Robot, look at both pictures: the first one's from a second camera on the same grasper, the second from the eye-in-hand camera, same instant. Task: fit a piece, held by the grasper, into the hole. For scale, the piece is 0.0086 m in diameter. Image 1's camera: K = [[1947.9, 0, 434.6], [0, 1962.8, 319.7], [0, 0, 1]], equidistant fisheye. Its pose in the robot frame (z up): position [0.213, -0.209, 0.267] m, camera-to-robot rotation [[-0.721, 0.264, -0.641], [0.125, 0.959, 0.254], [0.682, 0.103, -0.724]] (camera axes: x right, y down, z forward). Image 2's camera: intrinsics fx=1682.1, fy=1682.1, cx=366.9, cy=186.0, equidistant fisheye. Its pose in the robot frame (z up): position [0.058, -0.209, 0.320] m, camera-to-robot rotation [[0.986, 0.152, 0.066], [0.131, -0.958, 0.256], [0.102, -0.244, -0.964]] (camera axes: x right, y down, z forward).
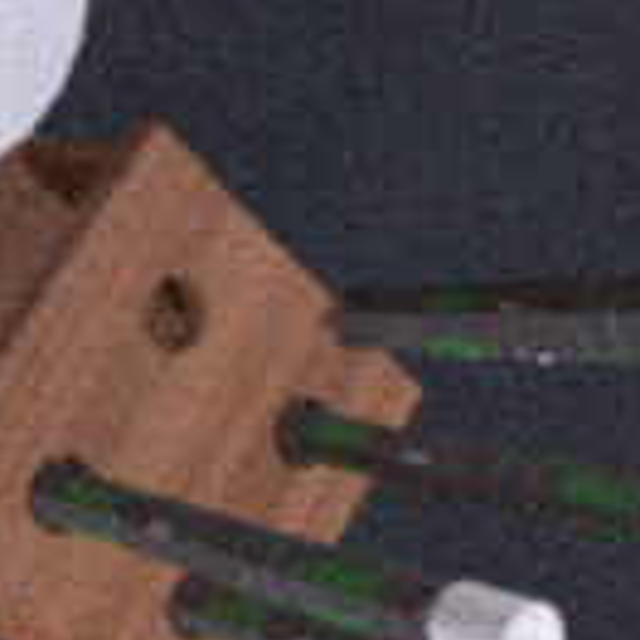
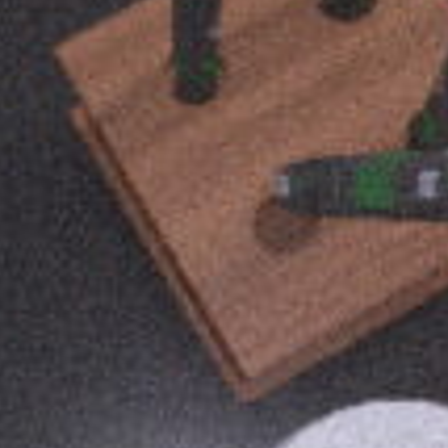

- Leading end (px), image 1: (320, 319)
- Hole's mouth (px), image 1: (175, 314)
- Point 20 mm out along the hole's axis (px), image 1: (262, 330)
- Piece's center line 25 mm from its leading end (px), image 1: (389, 319)
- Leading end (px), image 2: (266, 186)
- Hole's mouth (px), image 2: (284, 223)
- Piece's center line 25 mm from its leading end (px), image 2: (325, 186)
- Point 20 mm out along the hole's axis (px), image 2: (291, 195)
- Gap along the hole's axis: 27 mm
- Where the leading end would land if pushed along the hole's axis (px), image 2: (259, 226)
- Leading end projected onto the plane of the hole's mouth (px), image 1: (197, 299)
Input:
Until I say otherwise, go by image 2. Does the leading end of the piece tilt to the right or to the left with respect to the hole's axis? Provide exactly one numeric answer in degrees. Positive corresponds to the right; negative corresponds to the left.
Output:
-17
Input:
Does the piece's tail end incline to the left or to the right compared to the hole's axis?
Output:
Right
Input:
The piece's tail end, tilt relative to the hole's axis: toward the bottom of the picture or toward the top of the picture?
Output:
Down
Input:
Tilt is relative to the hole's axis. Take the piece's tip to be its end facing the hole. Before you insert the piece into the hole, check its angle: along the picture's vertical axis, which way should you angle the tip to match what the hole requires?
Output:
Down
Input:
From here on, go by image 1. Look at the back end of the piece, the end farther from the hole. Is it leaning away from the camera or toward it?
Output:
Toward it
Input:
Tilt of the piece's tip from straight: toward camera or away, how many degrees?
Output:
Away, 21°
